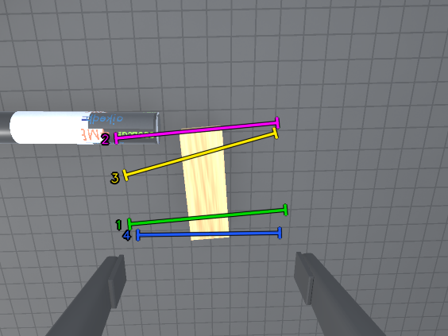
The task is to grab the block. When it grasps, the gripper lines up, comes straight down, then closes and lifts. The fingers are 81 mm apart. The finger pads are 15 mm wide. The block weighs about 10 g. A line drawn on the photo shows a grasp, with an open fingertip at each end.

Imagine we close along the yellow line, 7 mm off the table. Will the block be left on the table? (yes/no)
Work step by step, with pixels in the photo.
Open fingertips: (125, 175) and (275, 133)
Way in: clear.
The fingers overlap it by 7 mm from their tips.
Width at the pads: 22 mm
Once gripped, the pads press on it head-on.
Weight: about 10 g
Center of mass: (205, 183), 17 mm horizontally from the middle of where it's gripped
The pads can hold that.
Answer: no
